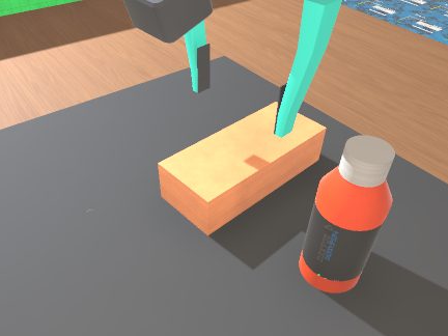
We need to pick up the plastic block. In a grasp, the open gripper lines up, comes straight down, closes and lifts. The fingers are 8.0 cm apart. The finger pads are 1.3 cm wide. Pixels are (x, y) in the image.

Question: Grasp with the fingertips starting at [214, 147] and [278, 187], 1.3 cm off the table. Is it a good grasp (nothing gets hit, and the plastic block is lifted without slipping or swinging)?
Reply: Yes.
